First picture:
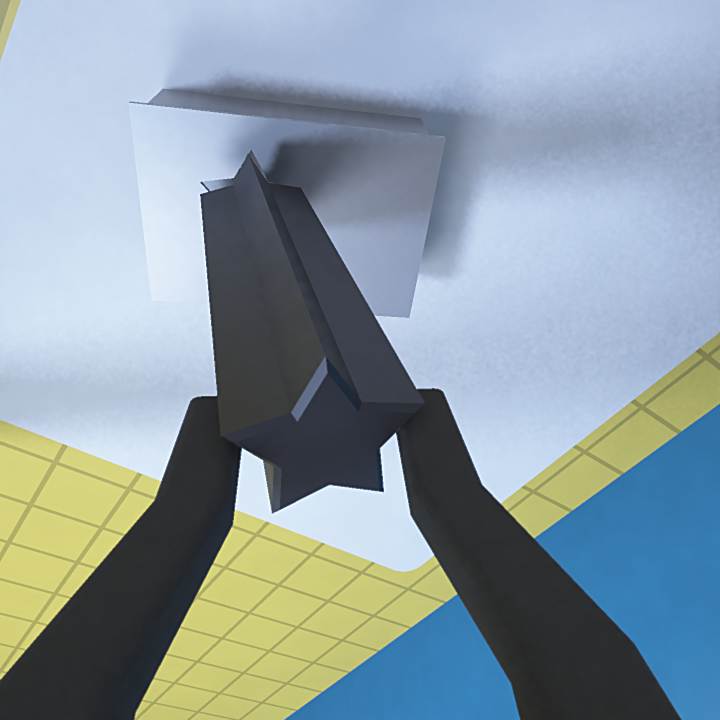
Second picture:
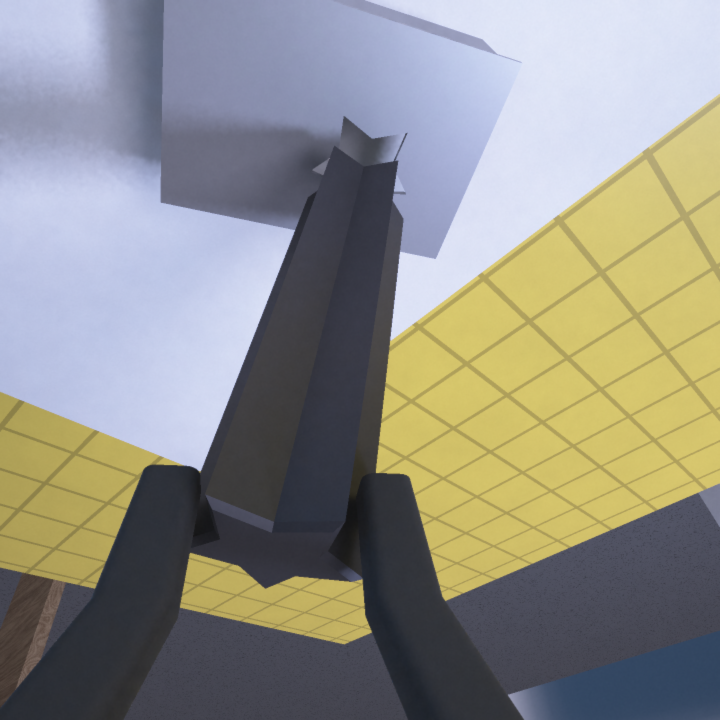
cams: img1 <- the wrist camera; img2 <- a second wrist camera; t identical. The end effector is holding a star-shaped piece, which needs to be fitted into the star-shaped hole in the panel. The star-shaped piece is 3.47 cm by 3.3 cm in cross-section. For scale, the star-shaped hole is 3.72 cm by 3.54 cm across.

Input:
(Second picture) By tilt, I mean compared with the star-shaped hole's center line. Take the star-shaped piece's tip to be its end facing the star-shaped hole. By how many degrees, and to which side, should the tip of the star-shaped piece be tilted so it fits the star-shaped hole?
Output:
11.2° to the left
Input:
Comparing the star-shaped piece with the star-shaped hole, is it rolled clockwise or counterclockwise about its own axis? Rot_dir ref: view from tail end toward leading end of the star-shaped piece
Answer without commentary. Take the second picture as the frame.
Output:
Counterclockwise
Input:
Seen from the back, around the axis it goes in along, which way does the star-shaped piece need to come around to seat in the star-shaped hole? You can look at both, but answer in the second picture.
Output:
Clockwise
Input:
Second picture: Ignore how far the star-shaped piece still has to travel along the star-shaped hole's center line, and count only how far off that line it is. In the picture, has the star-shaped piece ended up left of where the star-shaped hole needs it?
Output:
Yes
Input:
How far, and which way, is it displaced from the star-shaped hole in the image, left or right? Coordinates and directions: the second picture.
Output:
3.1 mm left
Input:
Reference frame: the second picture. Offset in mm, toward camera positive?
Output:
-2.7 mm
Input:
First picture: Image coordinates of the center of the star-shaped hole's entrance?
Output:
(251, 202)
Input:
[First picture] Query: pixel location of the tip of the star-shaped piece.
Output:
(252, 205)
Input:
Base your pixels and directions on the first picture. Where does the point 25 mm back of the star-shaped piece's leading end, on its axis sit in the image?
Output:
(260, 230)
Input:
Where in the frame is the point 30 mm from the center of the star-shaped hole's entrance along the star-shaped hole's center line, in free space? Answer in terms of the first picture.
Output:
(242, 235)
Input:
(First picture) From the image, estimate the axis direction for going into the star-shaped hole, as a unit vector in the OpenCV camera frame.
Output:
[-0.07, -0.60, 0.80]
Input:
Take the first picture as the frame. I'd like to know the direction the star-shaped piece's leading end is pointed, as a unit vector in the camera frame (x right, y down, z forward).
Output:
[-0.26, -0.54, 0.80]
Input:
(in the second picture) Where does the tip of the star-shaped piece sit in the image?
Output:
(359, 192)
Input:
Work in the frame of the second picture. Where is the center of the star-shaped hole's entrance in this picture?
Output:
(363, 167)
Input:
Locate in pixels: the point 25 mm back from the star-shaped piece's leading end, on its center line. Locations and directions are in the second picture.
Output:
(349, 230)
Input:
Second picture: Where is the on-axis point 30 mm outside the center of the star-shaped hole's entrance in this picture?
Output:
(371, 208)
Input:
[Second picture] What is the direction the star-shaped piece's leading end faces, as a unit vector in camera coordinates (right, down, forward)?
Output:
[0.11, -0.70, 0.71]
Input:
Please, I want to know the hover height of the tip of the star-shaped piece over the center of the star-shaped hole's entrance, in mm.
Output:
12.3
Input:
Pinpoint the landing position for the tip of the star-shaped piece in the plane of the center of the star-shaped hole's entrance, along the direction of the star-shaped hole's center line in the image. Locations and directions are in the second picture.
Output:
(356, 176)
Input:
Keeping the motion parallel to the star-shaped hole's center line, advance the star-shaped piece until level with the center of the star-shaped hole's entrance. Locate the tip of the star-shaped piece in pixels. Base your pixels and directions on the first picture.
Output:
(255, 193)
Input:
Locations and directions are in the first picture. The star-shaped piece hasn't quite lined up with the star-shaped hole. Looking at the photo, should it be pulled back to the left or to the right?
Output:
It should be pulled back to the left.
